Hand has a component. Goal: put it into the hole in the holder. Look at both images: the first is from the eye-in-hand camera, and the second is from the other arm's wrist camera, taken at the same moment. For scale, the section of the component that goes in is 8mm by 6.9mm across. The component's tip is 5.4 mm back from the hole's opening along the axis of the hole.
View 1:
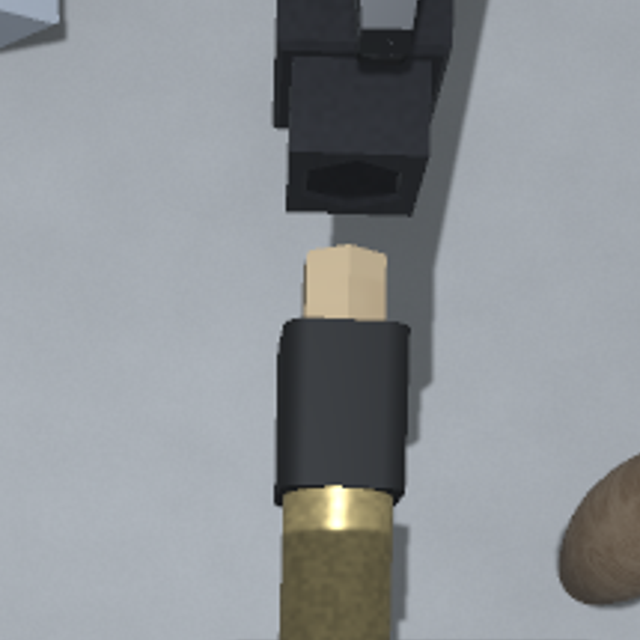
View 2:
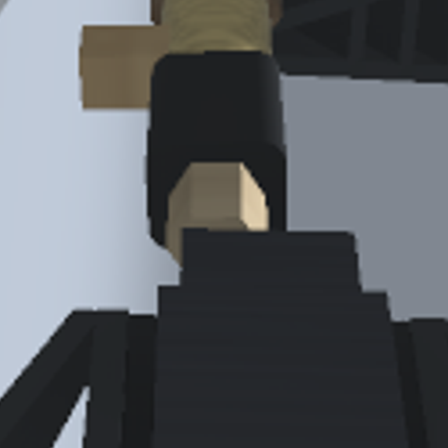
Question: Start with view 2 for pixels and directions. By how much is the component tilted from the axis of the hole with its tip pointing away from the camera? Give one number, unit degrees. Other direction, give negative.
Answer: 0

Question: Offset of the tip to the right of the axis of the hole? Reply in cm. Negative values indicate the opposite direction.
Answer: -0.35

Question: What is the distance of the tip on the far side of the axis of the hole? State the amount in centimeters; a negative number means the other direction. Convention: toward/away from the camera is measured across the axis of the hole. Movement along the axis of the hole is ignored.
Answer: +0.02

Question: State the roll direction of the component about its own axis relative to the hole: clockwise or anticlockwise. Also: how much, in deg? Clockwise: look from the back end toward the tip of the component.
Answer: 3 deg clockwise
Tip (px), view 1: (344,259)
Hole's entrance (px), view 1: (353,185)
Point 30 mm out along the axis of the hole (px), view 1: (343,528)
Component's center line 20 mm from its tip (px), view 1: (338,482)
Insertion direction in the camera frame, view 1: [0.04, -0.99, 0.11]
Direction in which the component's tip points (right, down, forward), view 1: [0.03, -0.99, 0.11]
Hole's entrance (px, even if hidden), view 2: (264,291)
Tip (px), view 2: (217,251)
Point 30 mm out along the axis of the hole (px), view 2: (255,82)
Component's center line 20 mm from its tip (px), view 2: (216,112)
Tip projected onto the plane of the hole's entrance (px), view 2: (217,294)
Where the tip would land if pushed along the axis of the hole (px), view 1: (346,201)
